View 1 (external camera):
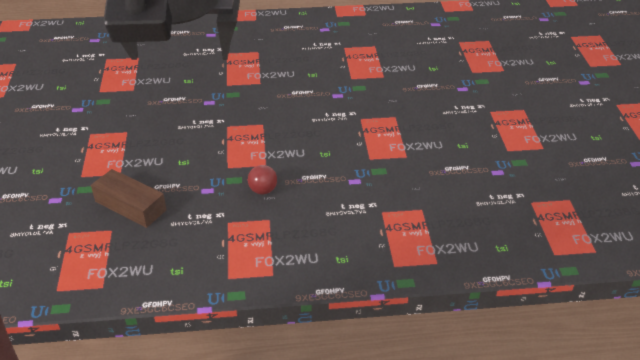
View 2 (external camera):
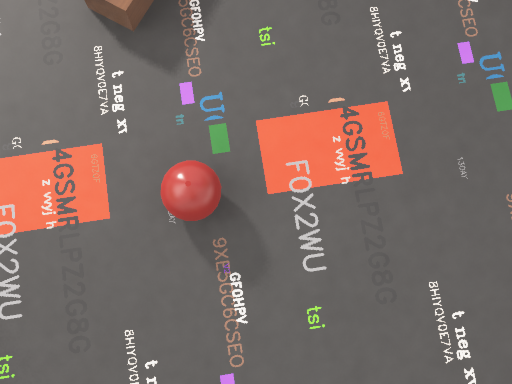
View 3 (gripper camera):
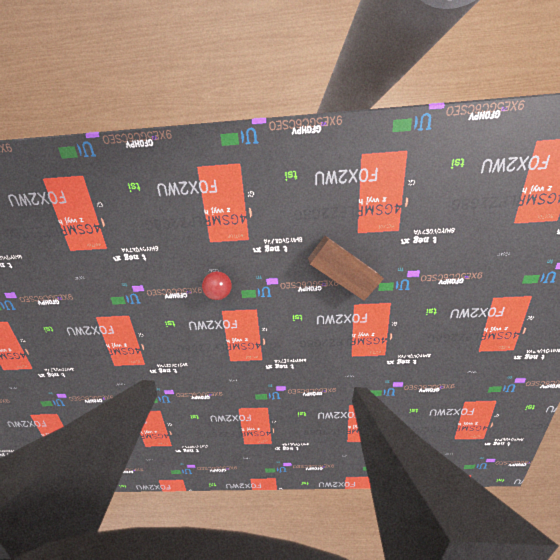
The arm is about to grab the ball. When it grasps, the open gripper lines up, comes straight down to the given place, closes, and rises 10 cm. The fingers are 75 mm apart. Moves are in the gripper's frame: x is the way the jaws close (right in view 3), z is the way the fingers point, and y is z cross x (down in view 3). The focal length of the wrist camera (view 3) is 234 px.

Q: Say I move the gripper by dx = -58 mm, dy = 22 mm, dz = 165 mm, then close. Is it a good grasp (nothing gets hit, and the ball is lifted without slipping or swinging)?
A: Yes.

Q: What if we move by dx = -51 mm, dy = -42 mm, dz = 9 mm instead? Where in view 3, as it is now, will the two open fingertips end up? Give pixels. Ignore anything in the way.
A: (8, 271) and (217, 277)

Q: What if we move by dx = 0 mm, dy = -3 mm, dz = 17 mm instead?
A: (175, 352) and (343, 357)

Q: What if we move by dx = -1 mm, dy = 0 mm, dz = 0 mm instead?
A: (154, 387) and (351, 394)

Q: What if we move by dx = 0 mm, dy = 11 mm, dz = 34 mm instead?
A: (192, 354) and (332, 358)

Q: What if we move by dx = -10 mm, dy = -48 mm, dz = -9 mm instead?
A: (73, 276) and (347, 283)

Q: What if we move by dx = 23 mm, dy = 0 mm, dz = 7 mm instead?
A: (220, 375) and (405, 381)
